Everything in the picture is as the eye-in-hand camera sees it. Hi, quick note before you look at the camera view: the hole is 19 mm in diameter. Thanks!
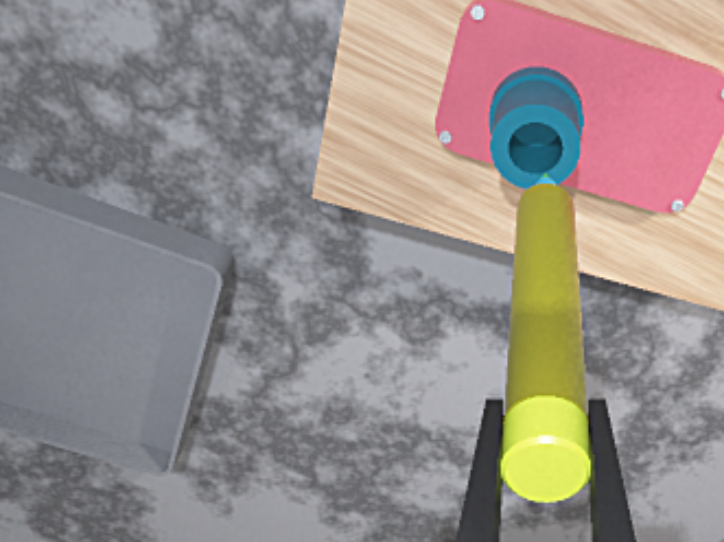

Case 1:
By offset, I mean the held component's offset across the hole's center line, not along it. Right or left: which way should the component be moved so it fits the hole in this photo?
left

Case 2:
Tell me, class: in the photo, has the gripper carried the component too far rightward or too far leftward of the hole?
It has carried it too far rightward.
